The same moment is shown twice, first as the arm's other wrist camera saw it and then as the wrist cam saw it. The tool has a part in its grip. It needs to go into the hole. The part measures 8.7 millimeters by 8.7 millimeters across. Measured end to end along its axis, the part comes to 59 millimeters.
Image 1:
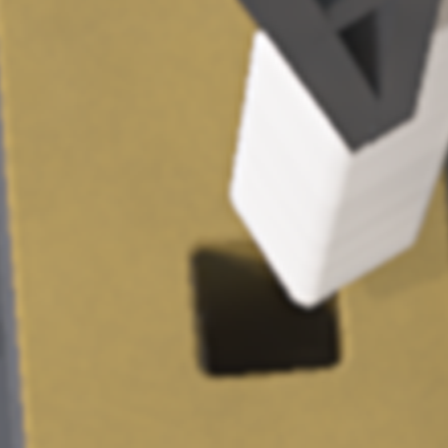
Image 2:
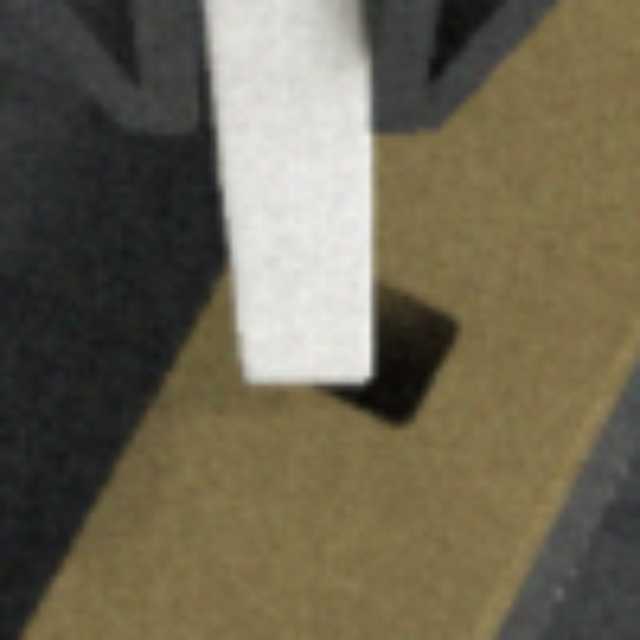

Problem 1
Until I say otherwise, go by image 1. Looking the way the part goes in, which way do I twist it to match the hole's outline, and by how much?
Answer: Clockwise, 28°
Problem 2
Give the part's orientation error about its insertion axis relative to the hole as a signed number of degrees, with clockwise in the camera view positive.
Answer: -28°
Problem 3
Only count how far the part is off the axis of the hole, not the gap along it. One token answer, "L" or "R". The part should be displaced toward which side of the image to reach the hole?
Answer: L
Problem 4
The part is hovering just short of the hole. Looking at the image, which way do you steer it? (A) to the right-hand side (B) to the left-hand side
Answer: B
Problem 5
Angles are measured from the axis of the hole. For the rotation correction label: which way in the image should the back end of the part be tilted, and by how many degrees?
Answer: Left, 5°
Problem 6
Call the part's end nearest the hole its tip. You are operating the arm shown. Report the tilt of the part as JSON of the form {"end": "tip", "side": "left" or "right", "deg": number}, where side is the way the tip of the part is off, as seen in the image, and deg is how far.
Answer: {"end": "tip", "side": "left", "deg": 5}
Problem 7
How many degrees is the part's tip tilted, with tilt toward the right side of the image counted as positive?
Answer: -5°
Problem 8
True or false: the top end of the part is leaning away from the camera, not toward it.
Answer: False
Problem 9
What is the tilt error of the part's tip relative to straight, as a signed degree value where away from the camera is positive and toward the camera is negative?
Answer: +4°
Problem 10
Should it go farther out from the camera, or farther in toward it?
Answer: Farther in toward the camera, 3.1 mm.
